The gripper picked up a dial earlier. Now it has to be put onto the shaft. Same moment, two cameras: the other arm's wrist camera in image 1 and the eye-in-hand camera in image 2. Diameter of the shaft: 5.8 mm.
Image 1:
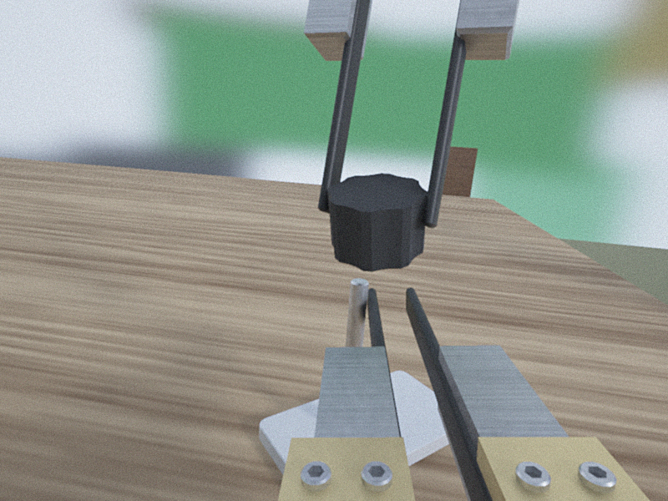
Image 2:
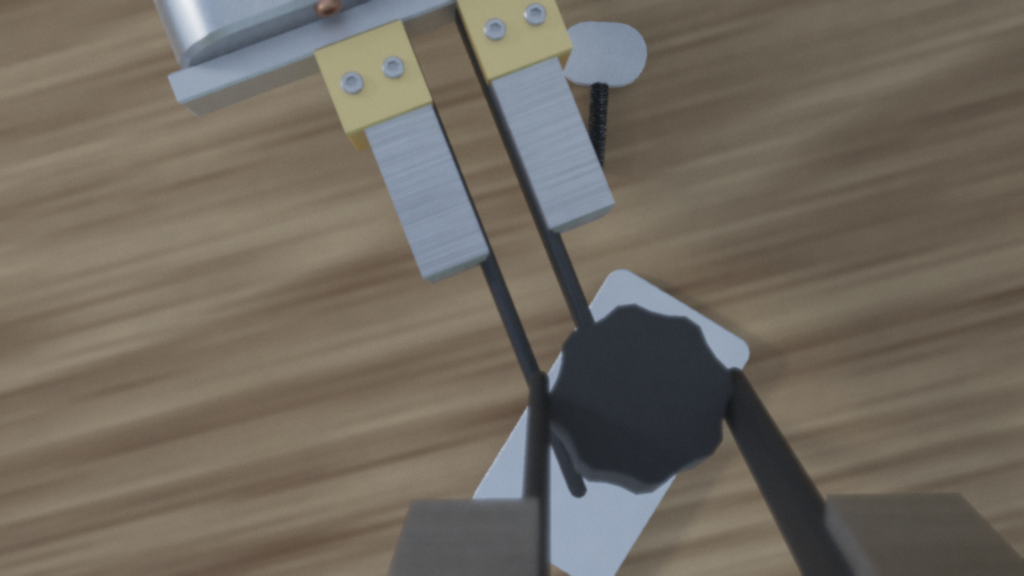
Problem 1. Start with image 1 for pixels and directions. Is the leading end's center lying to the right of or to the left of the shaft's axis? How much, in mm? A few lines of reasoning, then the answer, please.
Leading end at x=376, y=246, shaft at x=359, y=280
Gap along the axis ≈ 12.9 mm
Pushed straight on, it lands at x=372, y=287
Its miss has a component of 13.5 px to the right
Scale that way ≈ 3.23 px/mm
Offset = 13.5 / 3.23 = 4.2 mm
So: Right, 4.2 mm
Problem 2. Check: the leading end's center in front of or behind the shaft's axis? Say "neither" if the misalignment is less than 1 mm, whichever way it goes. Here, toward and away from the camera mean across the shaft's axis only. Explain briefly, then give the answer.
Leading end at x=376, y=246, shaft at x=359, y=280
Gap along the axis ≈ 12.9 mm
Pushed straight on, it lands at x=372, y=287
Its miss has a component of 5.4 px toward the viewer
Scale that way ≈ 1.09 px/mm
Offset = 5.4 / 1.09 = 5.0 mm
So: In front
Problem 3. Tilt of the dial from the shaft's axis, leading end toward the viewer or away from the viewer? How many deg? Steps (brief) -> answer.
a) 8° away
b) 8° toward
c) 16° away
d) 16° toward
If it were straight, the dial would be seen about 76° from end-on
It's seen about 60° from end-on
Its rear end leans 76 - 60 = 16° toward the viewer, so its leading end points away from the viewer
So: c
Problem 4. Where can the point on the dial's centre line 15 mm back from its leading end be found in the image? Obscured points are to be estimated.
x=376, y=200
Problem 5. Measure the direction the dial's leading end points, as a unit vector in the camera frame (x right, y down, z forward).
[0.06, 0.86, 0.51]
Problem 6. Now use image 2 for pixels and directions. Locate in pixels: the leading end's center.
x=630, y=411
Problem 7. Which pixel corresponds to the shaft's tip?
x=654, y=421
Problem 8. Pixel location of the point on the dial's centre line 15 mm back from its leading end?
x=639, y=395
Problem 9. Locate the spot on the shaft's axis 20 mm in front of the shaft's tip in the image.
x=668, y=439
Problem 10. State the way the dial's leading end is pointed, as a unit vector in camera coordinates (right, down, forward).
[0.04, 0.30, 0.95]
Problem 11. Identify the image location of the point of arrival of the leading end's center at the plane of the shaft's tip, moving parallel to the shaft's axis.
x=624, y=402
